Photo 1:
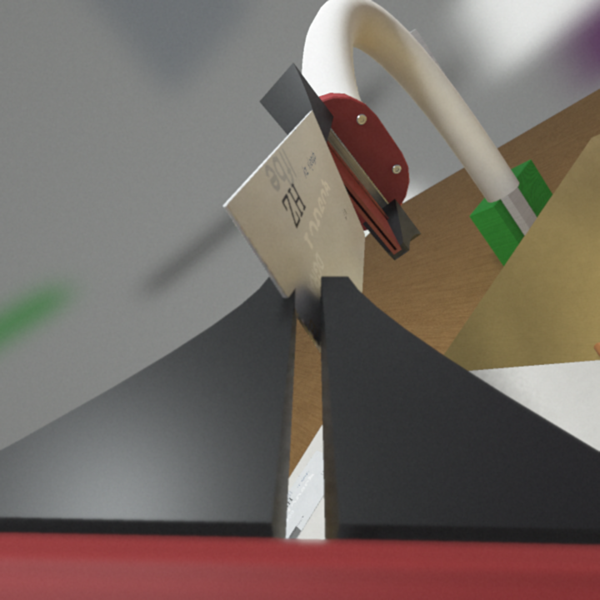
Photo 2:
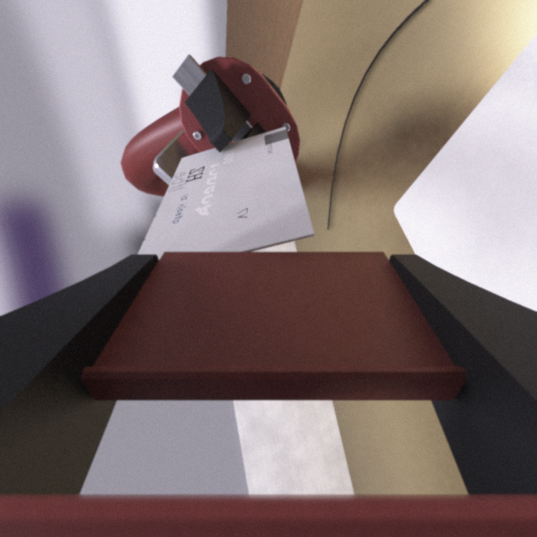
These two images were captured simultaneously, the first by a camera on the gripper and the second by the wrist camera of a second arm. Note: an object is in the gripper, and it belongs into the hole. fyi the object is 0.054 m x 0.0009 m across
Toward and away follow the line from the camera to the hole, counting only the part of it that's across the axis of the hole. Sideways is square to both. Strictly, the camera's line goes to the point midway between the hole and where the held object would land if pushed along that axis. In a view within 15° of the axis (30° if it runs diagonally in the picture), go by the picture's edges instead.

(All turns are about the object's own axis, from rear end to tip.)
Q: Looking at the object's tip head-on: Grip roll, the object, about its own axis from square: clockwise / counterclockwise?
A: clockwise
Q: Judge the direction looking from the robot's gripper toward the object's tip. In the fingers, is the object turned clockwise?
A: no
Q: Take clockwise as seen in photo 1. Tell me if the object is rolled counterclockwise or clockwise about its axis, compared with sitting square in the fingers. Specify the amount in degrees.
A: counterclockwise, 28°
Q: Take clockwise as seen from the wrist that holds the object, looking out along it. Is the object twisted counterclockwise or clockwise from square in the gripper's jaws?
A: counterclockwise
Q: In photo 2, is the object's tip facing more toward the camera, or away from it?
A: toward
